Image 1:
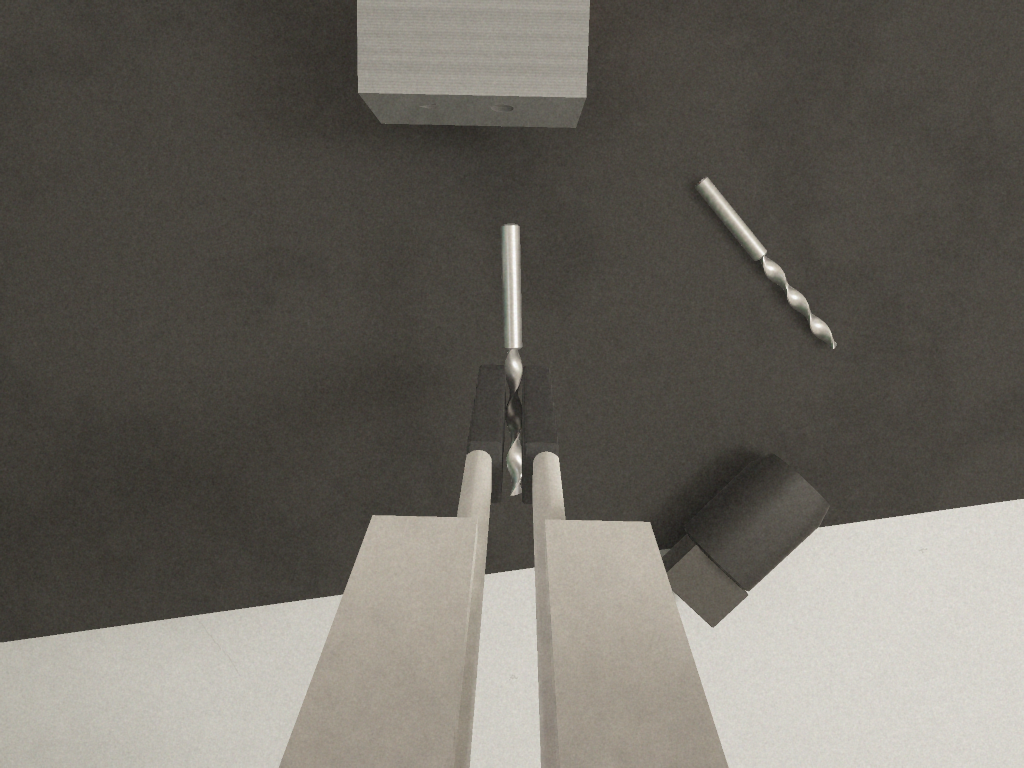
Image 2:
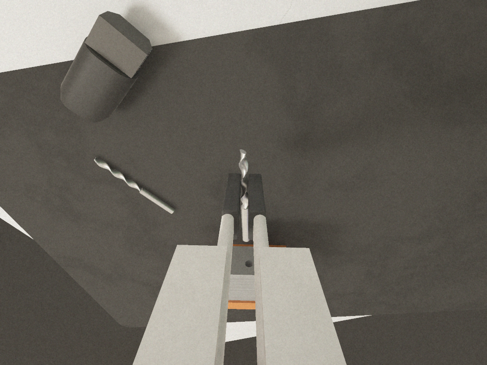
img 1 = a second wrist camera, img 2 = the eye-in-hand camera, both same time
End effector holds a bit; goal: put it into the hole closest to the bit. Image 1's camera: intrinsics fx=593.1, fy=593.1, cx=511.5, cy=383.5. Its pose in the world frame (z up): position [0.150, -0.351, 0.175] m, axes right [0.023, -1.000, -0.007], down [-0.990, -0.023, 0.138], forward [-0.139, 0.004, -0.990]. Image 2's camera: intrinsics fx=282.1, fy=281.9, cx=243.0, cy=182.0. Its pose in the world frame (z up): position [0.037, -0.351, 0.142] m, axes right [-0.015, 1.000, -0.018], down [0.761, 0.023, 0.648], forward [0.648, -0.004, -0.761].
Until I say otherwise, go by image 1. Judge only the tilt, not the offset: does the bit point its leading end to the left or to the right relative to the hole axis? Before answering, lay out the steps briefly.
Leading end at (510, 224)
50 mm back along its center line: (515, 444)
If it were straight, that would be at (505, 443)
The difference has a component of 9.6 px to the right
At about 4.28 px/mm, that's 9.6 / 4.28 = 2.2 mm
Its rear end leans asin(2.2 / 50) = 3° that way, so its leading end points to the left
Answer: left
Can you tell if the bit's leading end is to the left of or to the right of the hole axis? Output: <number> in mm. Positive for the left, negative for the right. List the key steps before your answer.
Leading end at (510, 224), hole at (502, 108)
Gap along the axis ≈ 24.6 mm
Pushed straight in, it lands at (512, 108)
Its miss has a component of 10.3 px to the right
Scale that way ≈ 4.61 px/mm
Offset = 10.3 / 4.61 = 2.2 mm
Answer: -2.2
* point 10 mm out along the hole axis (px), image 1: (501, 156)
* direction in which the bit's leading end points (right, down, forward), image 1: [-0.02, -0.99, -0.12]
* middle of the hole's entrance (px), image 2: (249, 263)
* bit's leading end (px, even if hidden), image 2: (246, 239)
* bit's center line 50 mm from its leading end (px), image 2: (243, 172)
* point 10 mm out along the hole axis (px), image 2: (249, 254)
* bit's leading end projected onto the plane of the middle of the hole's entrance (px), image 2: (245, 263)
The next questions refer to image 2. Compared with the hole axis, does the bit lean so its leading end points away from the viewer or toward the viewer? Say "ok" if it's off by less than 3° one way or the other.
ok
